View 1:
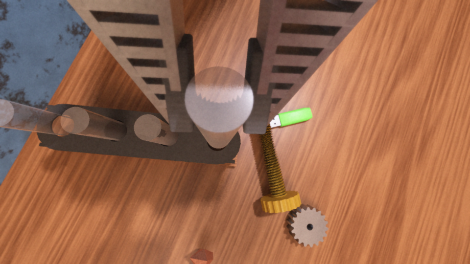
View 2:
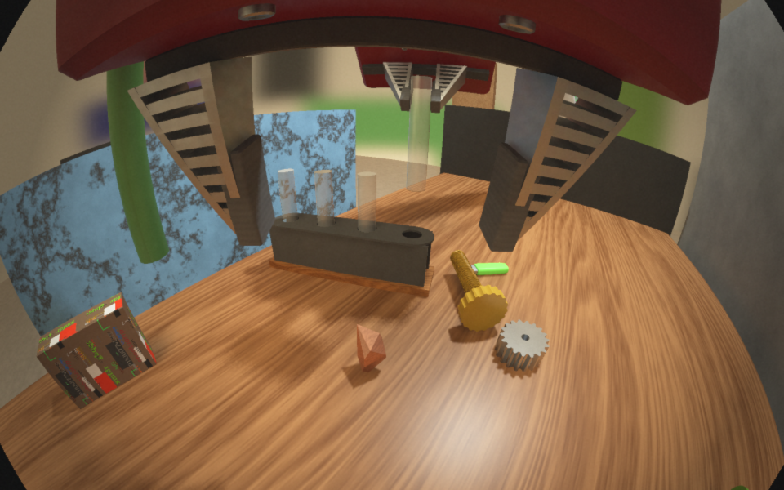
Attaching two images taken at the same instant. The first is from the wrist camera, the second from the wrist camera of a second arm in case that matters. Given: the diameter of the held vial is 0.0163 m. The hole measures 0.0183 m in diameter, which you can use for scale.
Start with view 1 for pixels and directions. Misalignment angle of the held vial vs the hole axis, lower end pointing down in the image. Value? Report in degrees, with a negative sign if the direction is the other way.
0
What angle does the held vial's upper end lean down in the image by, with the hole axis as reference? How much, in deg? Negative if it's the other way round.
0
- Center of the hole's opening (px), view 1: (217, 140)
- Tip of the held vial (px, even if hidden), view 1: (218, 136)
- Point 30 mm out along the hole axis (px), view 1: (217, 137)
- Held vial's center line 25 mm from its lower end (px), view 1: (218, 132)
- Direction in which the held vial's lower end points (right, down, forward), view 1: [-0.08, 0.12, 0.99]
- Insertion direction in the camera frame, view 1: [-0.08, 0.11, 0.99]
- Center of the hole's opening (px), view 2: (412, 234)
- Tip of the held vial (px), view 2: (415, 189)
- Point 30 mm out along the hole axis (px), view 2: (414, 202)
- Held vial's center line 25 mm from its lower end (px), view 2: (417, 160)
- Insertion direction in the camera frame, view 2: [-0.04, 0.89, 0.46]
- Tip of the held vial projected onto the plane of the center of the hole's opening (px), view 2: (413, 234)
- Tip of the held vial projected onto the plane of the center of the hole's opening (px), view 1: (218, 140)
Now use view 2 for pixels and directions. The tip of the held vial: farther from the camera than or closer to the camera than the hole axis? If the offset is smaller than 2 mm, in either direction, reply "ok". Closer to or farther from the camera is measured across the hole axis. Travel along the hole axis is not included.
ok
